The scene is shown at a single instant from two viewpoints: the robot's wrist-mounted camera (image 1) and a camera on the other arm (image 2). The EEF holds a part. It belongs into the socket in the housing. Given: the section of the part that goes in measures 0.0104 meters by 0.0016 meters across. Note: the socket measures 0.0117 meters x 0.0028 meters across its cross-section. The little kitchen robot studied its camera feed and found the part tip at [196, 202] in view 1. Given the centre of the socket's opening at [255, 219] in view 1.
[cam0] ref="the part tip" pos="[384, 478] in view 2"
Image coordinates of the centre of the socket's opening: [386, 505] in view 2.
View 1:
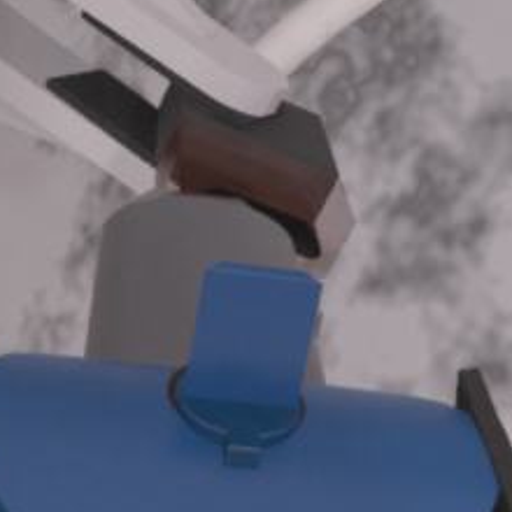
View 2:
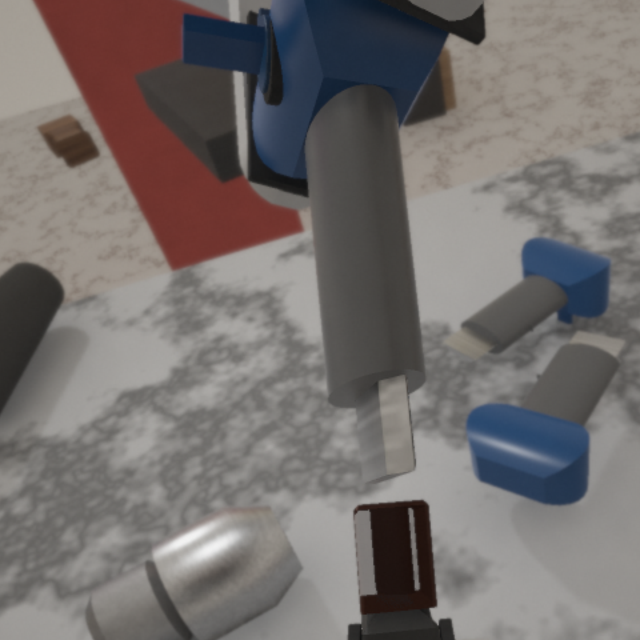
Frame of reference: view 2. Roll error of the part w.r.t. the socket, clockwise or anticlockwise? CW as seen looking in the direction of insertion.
anticlockwise
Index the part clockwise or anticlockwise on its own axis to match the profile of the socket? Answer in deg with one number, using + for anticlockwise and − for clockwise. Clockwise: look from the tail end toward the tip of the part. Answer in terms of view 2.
-15
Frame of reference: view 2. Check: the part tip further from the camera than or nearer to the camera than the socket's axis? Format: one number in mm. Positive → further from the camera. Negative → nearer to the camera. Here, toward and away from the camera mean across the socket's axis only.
-5
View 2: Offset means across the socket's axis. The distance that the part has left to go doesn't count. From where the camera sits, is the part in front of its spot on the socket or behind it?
in front
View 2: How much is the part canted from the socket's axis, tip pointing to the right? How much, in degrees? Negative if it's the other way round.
1
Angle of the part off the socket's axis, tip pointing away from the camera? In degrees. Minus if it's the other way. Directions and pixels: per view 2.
0
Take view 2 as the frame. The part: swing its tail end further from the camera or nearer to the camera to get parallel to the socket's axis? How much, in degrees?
0°
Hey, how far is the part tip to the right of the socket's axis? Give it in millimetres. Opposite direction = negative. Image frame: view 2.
0
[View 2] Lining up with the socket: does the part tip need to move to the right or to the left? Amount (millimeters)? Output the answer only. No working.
0 mm
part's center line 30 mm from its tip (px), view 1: [210, 463]
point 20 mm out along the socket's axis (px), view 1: [278, 371]
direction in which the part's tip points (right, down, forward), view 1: [-0.06, -0.32, 0.95]
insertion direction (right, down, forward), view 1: [-0.06, -0.34, 0.94]
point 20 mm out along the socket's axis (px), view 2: [369, 279]
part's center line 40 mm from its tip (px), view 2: [336, 5]
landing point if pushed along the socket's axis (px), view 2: [386, 503]
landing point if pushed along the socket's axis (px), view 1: [195, 191]
